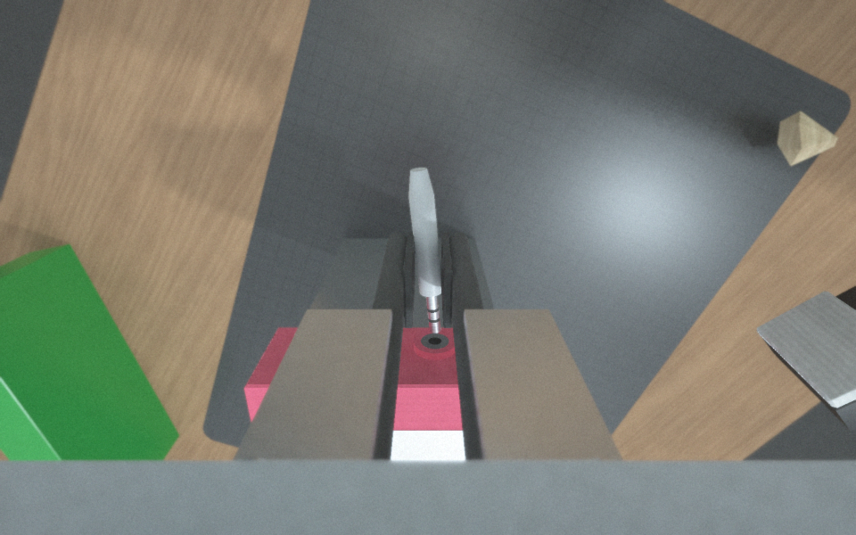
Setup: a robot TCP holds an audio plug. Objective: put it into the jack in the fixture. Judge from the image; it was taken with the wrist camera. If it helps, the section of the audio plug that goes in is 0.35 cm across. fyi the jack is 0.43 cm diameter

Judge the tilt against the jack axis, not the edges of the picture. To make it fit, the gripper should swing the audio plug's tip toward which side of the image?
Left
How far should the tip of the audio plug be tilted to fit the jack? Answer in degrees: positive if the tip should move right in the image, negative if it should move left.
-5°
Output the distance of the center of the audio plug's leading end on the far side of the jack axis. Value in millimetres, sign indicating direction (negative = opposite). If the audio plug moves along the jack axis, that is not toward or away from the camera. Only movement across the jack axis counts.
-3
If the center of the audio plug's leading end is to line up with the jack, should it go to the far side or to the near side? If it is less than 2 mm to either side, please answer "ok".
Far side
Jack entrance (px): (434, 341)
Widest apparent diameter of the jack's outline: 13 px
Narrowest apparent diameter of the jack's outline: 7 px
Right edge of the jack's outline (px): (441, 341)
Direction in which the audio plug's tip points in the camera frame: [0.09, 0.91, 0.41]
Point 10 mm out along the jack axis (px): (435, 313)
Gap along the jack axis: 5 mm
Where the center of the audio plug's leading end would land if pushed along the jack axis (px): (435, 345)
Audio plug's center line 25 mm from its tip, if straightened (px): (435, 256)
